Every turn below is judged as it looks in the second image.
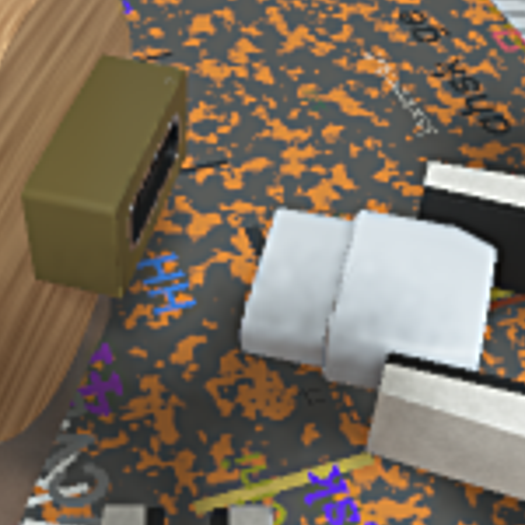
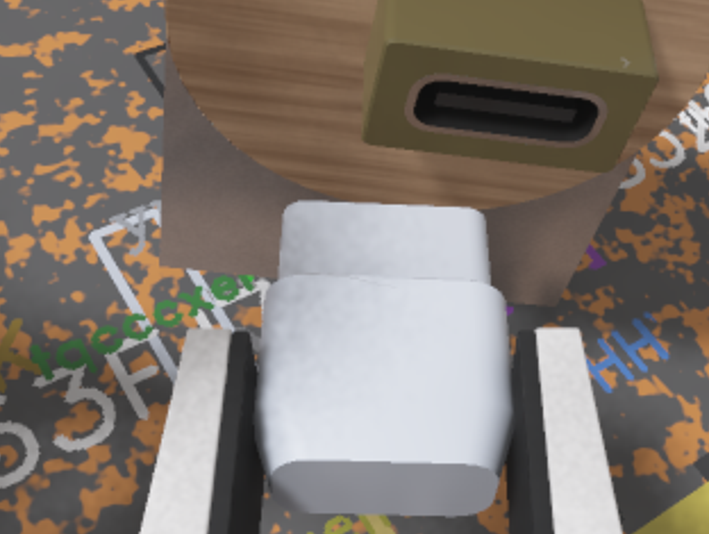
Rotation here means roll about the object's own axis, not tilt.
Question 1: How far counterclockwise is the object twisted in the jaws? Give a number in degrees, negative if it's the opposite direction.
-4
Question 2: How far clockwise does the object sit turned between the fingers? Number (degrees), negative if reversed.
4
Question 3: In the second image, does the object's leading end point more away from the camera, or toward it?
away
